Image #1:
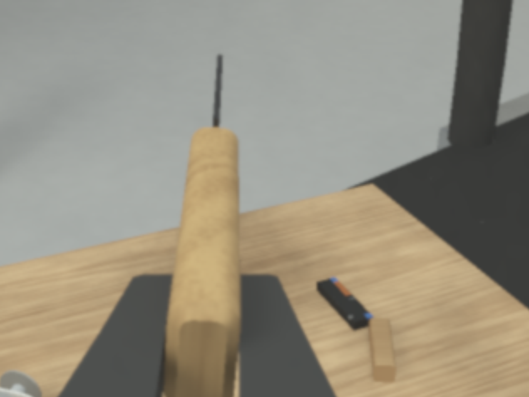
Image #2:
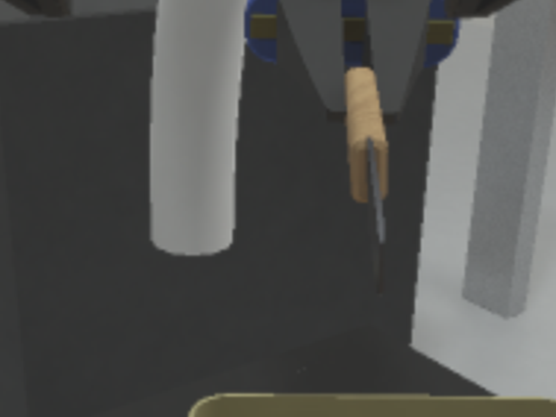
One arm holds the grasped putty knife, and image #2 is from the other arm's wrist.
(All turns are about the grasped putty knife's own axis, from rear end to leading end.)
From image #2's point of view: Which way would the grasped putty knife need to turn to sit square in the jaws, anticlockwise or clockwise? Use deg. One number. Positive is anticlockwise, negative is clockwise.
-4
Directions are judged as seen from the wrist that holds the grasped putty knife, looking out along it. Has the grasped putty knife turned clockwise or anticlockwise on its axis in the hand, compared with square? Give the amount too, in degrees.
Clockwise, 4°
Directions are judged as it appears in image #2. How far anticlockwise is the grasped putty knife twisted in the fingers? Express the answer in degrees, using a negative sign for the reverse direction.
4
